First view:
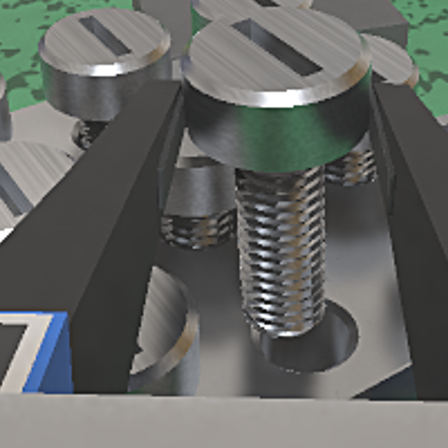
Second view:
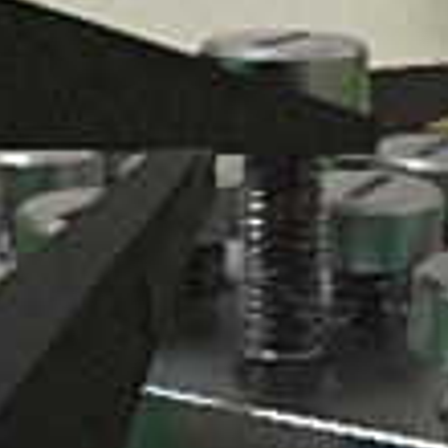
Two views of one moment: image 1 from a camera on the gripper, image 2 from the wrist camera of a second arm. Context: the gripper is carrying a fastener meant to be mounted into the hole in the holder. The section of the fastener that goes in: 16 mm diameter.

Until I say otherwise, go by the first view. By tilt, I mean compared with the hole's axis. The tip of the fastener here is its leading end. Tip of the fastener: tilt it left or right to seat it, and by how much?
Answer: Left by 2.5°
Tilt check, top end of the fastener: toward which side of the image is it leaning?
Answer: Left
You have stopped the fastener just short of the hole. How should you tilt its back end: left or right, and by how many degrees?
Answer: Right, 2.5°
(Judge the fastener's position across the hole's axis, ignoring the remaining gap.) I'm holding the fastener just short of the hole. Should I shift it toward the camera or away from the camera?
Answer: I should shift it toward the camera.
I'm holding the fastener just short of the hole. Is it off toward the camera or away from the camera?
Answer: It's off away from the camera.
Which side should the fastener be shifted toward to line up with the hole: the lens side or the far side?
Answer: the lens side
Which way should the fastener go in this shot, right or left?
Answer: It should go right.
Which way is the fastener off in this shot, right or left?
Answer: It's off to the left.
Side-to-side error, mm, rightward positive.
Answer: -4.2 mm
